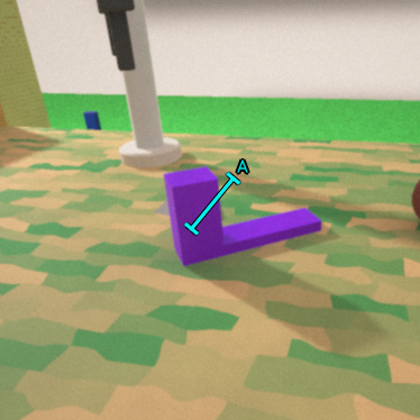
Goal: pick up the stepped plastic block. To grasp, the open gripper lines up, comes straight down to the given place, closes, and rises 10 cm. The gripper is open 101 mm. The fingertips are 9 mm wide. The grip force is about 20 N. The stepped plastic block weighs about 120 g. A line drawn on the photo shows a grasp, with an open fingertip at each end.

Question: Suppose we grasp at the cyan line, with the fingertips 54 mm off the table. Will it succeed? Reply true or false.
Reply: false
